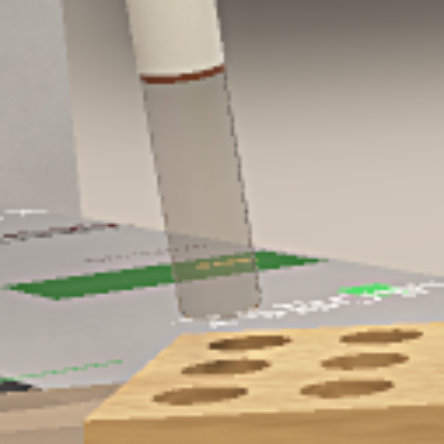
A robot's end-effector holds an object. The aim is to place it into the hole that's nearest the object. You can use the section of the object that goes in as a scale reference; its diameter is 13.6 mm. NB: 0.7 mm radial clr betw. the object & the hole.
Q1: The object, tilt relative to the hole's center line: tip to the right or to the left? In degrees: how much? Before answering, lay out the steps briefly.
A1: Tip at [221, 310]
50 mm back along its center line: [172, 13]
If it were straight, that would be at [195, 7]
The difference has a component of 23.4 px to the left
At about 6.32 px/mm, that's 23.4 / 6.32 = 3.7 mm
Its rear end leans asin(3.7 / 50) = 4° that way, so its tip points to the right
=> 4° right
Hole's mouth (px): [226, 367]
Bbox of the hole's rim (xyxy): [180, 359, 271, 376]
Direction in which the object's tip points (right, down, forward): [0.09, 0.94, 0.33]
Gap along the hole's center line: 9.7 mm
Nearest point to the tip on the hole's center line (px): [221, 310]
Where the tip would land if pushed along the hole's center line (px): [226, 367]
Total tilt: 9°
